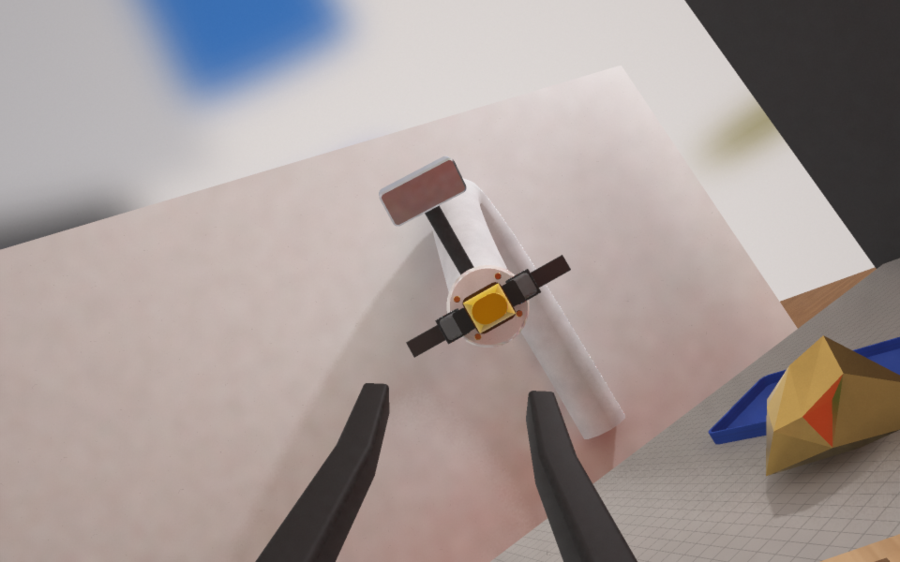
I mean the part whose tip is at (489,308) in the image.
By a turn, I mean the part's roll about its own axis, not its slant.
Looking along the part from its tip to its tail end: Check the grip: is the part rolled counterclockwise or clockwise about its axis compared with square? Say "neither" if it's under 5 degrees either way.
neither
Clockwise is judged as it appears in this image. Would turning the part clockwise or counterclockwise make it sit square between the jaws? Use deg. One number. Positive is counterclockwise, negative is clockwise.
0
